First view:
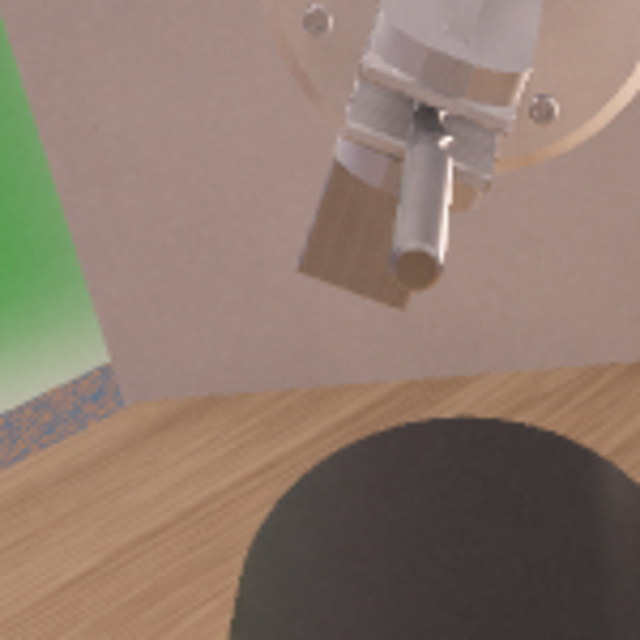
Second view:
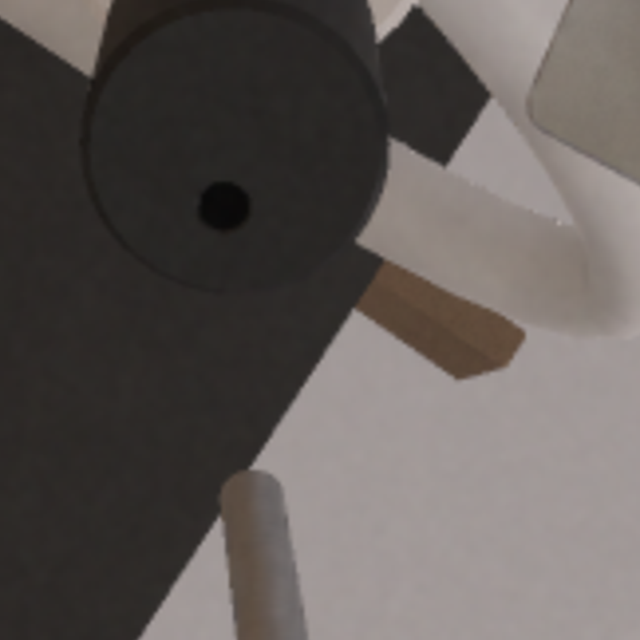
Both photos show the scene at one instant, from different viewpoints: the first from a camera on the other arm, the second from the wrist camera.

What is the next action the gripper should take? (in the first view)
Tilt the held drill bit's back end 4.8° to the far side, pivoting on its leading end. Shift the held drill bit 1.0 mm left and 4.1 mm to the far side. Then push it straight in.
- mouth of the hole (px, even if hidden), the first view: [383, 611]
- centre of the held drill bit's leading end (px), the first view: [416, 269]
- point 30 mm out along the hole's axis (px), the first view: [394, 450]
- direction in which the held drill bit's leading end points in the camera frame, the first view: [-0.03, 0.60, -0.80]
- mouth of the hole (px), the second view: [223, 207]
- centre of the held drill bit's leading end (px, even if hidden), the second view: [251, 494]
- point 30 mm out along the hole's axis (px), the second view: [216, 317]
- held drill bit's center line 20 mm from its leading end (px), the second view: [269, 618]
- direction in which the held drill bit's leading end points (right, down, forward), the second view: [-0.08, -0.57, 0.82]
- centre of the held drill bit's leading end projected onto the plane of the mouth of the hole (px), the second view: [258, 208]
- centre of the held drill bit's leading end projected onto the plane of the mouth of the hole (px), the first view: [398, 567]
